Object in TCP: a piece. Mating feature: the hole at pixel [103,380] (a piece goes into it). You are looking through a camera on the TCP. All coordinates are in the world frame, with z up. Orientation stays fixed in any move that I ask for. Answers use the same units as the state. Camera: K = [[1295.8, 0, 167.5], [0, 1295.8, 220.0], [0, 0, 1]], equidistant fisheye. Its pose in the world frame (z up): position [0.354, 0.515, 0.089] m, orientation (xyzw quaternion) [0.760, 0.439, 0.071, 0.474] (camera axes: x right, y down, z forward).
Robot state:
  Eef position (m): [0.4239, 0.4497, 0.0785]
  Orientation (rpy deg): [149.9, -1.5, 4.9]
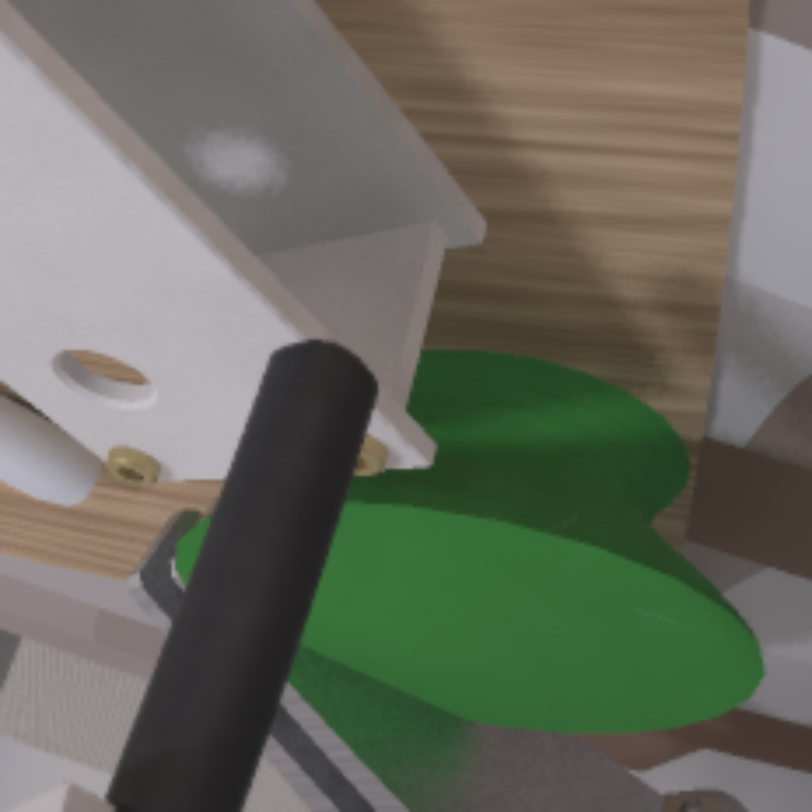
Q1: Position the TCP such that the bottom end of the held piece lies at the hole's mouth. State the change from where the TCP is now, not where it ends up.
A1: [0.0045, -0.0328, -0.0043]

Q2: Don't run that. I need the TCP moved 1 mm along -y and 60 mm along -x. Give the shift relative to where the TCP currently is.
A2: [-0.0600, -0.0010, 0.0000]
